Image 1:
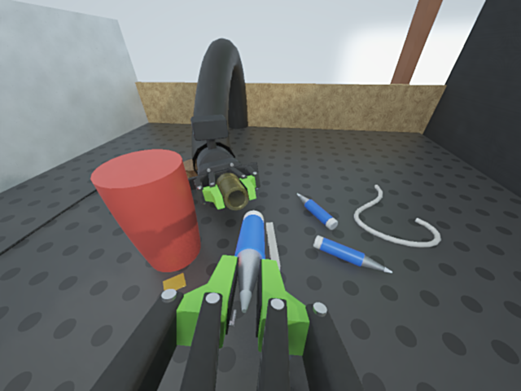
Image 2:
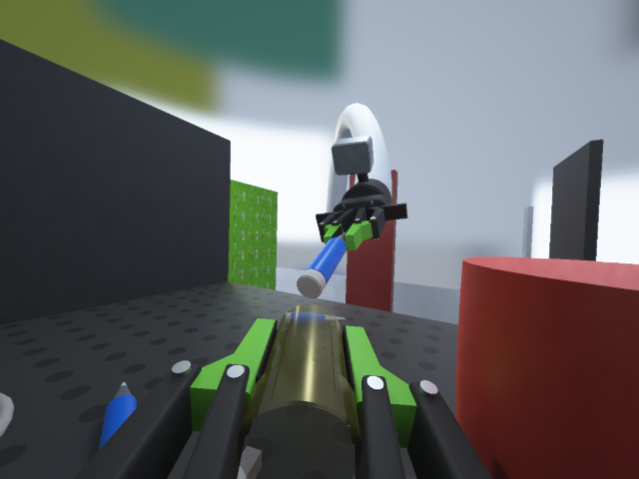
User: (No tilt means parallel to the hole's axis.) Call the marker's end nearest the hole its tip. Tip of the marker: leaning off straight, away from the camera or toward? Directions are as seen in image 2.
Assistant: Away
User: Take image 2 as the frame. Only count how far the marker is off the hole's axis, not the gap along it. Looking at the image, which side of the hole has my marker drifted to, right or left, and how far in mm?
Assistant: Left, 3.2 mm
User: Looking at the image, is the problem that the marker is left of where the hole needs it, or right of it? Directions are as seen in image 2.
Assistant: It's left of it.
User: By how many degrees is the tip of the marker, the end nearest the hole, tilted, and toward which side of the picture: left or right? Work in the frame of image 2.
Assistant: 18° to the left
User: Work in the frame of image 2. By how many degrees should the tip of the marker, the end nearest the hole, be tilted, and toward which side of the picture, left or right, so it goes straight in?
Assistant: 18° to the right
